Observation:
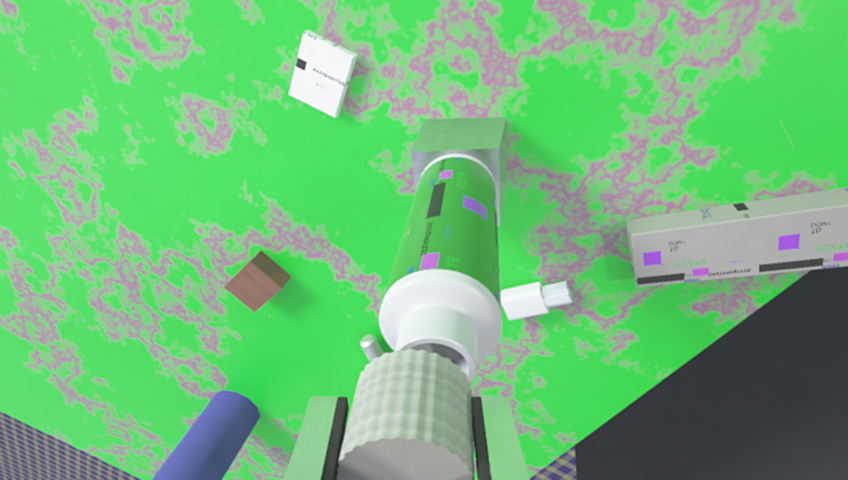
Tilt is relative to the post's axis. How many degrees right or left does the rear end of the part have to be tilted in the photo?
3° left.
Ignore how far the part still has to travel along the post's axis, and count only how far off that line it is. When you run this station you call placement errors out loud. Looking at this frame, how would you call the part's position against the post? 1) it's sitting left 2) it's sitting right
1
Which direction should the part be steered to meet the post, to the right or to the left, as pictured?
It should be steered to the right.
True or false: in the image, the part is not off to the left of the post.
False
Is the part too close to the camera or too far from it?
Too close
